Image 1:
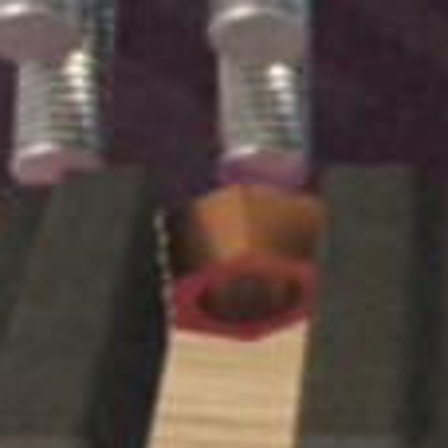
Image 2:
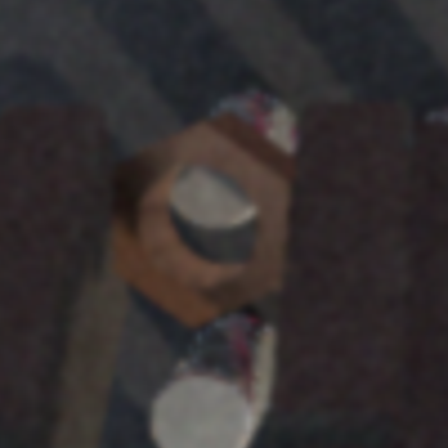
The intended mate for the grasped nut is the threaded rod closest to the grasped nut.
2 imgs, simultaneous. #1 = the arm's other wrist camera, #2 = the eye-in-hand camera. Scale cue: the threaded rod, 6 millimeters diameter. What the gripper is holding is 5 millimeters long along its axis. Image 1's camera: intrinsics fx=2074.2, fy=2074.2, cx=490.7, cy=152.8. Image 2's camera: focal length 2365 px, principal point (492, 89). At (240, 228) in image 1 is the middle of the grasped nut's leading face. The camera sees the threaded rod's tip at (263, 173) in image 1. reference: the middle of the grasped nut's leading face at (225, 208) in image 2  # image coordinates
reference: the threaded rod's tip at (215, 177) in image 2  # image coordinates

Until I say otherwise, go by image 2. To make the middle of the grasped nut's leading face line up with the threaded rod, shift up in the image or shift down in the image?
up

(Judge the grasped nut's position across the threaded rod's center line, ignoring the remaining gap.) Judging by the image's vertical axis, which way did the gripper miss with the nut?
Down

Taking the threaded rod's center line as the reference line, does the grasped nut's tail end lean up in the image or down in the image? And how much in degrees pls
0°

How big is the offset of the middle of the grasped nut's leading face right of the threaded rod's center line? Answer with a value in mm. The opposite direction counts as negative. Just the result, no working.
1.3

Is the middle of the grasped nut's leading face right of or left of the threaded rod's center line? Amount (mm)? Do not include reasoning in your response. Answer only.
right, 1.3 mm

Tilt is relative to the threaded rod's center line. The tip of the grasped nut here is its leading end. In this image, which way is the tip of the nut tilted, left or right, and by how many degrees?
Right, 8 degrees
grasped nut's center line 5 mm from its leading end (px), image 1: (249, 297)
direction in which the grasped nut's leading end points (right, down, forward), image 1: [-0.18, -0.82, 0.54]
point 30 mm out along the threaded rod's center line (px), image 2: (107, 294)
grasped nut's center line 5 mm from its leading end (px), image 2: (198, 225)
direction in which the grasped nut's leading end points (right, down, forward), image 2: [0.17, -0.14, 0.97]
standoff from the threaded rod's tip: 4.5 mm
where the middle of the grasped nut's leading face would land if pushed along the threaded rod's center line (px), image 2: (237, 193)
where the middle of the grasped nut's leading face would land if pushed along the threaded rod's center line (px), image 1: (241, 166)
